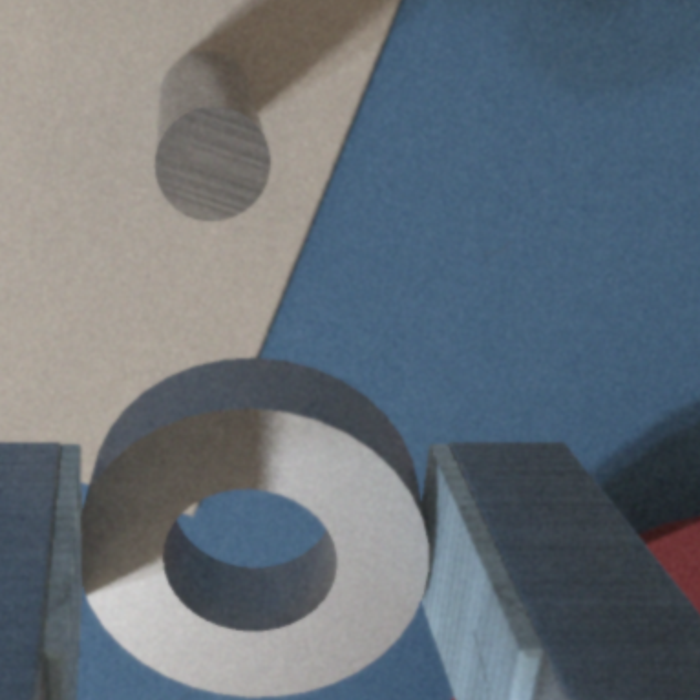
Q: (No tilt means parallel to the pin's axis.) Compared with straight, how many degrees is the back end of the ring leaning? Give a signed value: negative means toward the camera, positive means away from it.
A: +4°
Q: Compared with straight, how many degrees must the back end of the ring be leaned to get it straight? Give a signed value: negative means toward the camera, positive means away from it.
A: -4°
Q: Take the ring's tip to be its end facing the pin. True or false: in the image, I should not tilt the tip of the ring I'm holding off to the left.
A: False
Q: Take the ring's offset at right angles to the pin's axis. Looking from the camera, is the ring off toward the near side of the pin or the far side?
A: Far side
